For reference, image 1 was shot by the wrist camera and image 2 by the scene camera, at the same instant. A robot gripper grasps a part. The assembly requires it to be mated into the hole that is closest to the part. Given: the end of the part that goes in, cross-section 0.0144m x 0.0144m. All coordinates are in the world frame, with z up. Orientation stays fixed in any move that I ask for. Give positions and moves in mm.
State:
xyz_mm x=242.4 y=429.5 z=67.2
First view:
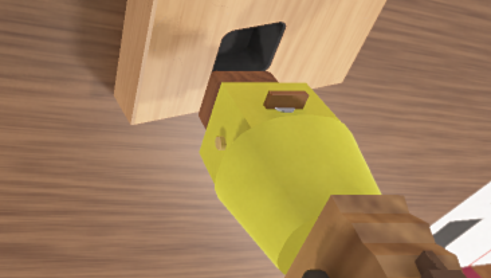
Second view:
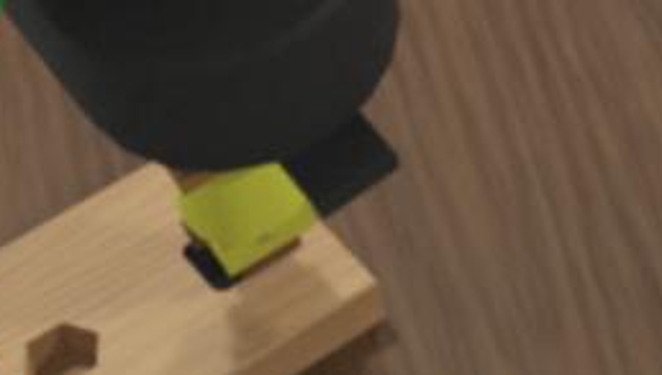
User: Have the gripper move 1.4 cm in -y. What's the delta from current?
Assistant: x=0.0 y=-14.0 z=0.0
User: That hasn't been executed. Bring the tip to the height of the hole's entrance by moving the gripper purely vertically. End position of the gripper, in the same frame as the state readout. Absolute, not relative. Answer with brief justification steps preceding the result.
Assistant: Now at x=242.4 y=429.5 z=67.2
Move by x=0.0 y=0.0 z=-9.0
x: 242.4 + 0.0 = 242.4
y: 429.5 + 0.0 = 429.5
z: 67.2 - 9.0 = 58.2
Final answer: x=242.4 y=429.5 z=58.2
